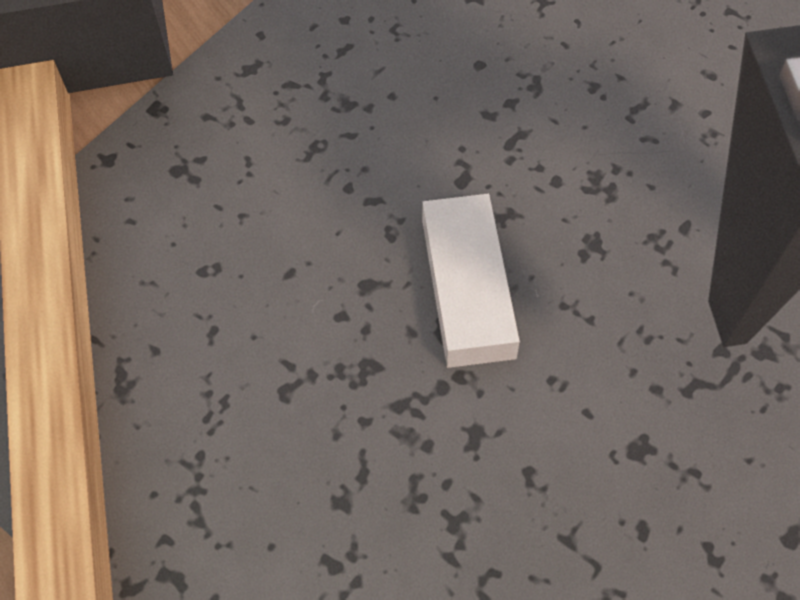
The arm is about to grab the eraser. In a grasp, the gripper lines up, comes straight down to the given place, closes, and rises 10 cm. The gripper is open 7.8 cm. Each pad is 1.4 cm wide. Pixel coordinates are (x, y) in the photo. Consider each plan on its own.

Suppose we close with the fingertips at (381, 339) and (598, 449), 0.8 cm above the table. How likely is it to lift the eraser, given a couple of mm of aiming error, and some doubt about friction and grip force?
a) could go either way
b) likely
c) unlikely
c

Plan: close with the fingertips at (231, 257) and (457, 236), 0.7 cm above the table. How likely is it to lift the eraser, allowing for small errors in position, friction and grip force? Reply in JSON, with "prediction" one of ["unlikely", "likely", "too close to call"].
{"prediction": "unlikely"}

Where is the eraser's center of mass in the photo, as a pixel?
(468, 278)

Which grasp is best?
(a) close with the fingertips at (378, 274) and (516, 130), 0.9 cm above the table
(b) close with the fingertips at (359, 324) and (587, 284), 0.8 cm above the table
(b)

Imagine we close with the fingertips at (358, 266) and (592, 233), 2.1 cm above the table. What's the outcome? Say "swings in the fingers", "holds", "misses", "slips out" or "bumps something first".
misses

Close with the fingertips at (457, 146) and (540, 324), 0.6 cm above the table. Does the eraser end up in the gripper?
No
